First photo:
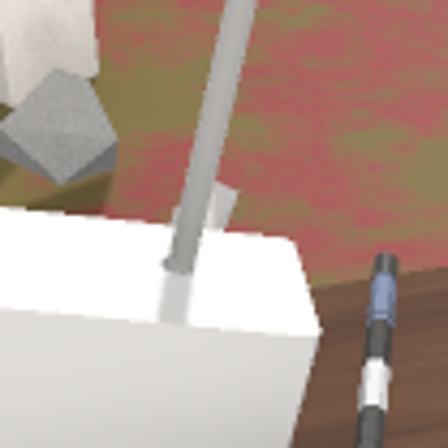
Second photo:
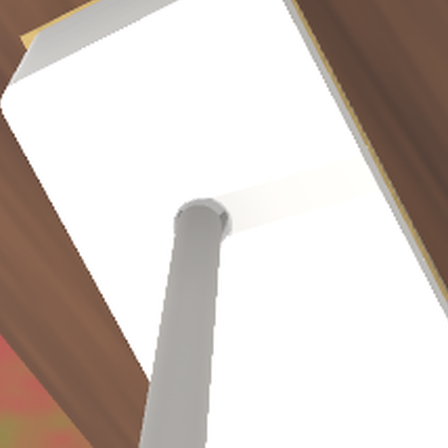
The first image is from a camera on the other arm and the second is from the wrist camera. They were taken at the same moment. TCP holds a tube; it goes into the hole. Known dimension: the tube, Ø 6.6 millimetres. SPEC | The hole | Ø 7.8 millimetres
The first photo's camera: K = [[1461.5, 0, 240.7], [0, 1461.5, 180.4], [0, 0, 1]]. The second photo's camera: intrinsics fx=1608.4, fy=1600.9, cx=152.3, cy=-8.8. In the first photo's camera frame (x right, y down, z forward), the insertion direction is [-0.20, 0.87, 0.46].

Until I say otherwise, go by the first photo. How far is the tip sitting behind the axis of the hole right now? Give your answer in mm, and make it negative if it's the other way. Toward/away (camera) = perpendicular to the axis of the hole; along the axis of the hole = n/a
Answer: 0.4
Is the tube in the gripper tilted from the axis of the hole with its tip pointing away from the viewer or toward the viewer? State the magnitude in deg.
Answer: 1.8 degrees toward
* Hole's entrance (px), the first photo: [178, 264]
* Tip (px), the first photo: [182, 256]
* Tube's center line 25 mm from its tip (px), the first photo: [204, 162]
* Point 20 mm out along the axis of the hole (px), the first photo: [193, 191]
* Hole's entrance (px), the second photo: [202, 225]
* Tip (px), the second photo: [199, 227]
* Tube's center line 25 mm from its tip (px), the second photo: [192, 284]
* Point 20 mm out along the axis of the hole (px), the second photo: [202, 271]
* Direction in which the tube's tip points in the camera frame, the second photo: [0.06, -0.15, 0.99]
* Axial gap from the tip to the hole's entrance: 2.2 mm
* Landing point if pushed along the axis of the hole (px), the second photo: [199, 222]
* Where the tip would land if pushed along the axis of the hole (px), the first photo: [180, 264]
